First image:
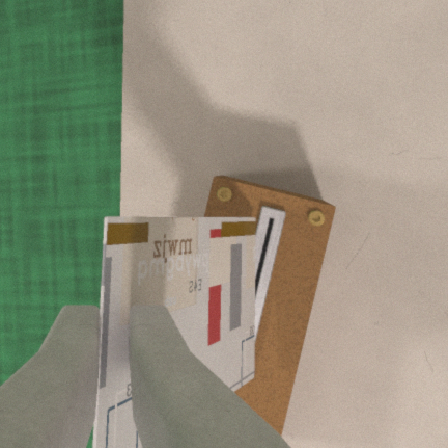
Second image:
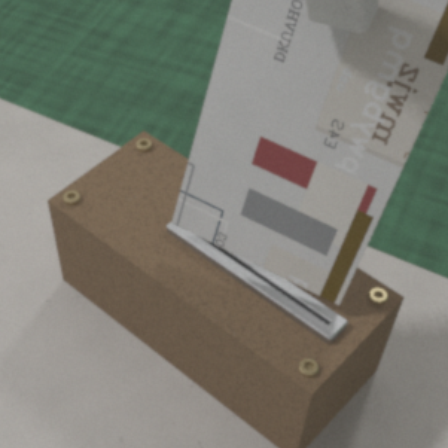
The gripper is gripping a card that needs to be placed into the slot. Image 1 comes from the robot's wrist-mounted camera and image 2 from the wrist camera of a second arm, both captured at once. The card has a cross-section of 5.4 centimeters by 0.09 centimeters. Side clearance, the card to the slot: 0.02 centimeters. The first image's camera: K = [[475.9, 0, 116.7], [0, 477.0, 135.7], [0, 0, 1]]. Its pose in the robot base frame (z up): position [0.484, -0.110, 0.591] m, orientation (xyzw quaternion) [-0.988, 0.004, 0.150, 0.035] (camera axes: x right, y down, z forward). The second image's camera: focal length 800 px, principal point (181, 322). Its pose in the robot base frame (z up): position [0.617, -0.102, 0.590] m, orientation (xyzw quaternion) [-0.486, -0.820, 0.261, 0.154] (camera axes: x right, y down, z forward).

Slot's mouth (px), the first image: (254, 292)
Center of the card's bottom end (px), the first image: (254, 295)
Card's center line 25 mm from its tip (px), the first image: (223, 305)
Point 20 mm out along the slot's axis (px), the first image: (252, 308)
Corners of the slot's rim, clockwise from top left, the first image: (269, 220), (273, 221), (239, 364), (235, 363)
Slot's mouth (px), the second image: (253, 270)
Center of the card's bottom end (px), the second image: (253, 262)
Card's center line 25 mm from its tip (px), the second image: (280, 187)
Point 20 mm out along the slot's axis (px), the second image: (258, 223)
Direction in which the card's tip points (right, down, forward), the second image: [-0.23, 0.75, 0.61]
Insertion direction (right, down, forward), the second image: [0.00, 0.58, 0.82]
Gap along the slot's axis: 3 mm
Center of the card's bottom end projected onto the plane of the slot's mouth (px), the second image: (252, 270)
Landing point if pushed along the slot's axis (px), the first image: (254, 293)

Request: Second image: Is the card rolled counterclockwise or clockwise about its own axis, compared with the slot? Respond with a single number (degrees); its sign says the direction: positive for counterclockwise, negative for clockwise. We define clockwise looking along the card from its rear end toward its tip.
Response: +13.2

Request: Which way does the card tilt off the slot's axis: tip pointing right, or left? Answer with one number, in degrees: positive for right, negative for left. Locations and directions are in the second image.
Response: -11.3

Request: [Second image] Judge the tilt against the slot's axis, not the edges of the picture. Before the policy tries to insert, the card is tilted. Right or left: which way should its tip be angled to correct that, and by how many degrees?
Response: Right, 11.3 degrees

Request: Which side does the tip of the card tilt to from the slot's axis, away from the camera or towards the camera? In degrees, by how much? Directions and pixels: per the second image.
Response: 17.2° towards

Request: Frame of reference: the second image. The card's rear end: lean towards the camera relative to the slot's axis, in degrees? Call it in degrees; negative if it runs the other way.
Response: -17.2
